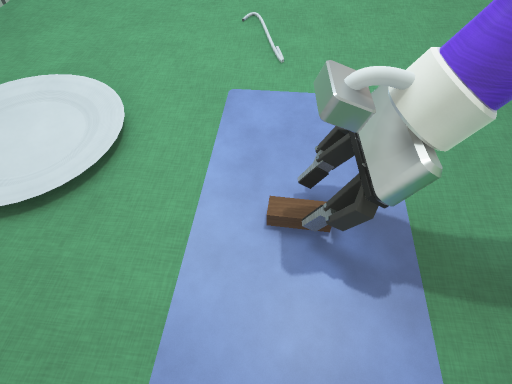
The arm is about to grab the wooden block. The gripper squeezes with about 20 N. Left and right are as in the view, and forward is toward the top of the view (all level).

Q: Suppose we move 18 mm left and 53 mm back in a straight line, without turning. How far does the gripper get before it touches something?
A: About 21 mm
